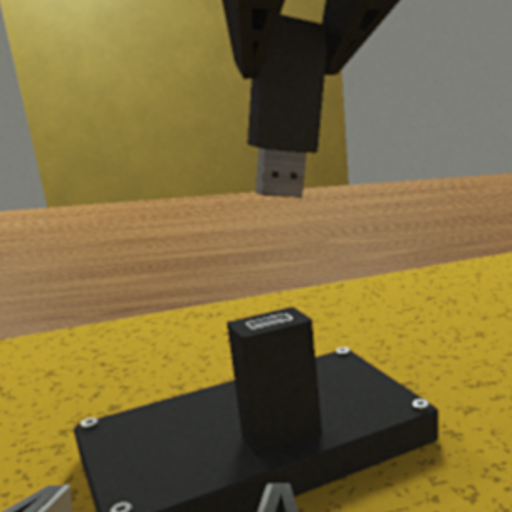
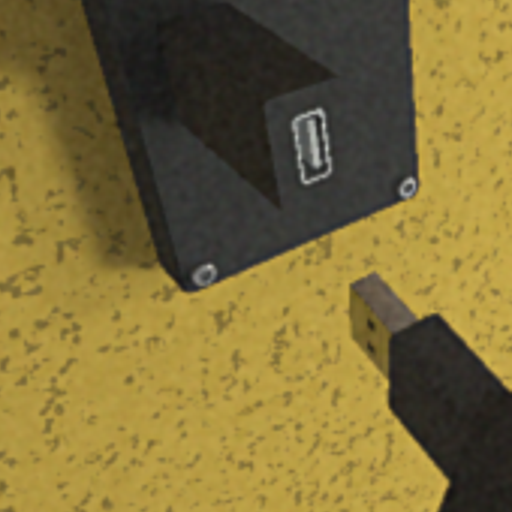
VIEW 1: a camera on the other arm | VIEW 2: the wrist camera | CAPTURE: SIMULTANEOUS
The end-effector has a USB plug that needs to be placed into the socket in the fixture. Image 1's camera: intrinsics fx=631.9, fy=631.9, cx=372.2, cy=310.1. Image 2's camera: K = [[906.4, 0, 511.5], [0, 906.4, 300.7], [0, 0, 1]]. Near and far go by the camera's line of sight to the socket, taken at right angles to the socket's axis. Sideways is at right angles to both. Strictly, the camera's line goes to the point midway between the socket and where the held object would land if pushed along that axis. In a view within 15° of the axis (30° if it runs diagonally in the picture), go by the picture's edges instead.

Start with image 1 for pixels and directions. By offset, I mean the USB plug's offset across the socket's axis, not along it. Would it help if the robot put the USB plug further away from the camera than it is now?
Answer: Yes
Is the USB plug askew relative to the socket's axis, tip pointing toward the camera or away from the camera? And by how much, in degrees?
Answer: toward, 3°
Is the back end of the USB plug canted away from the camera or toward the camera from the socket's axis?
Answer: away
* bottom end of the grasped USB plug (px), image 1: (279, 195)
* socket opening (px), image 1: (269, 320)
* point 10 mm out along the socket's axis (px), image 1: (265, 290)
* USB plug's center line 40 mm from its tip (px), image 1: (291, 34)
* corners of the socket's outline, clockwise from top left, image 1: (247, 323), (284, 314), (291, 318), (253, 328)
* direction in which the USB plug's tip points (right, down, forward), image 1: [-0.12, 0.96, 0.27]
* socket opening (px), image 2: (312, 147)
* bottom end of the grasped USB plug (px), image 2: (362, 304)
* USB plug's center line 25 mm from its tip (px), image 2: (468, 426)
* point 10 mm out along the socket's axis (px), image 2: (343, 170)
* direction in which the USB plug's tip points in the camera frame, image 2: [-0.63, -0.64, 0.45]
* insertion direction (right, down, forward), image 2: [-0.65, -0.50, 0.57]
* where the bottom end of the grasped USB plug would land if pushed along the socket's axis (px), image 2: (226, 182)
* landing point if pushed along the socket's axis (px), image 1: (293, 337)
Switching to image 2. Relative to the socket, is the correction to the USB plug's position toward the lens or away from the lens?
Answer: Away from the lens
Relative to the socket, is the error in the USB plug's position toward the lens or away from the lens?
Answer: Toward the lens
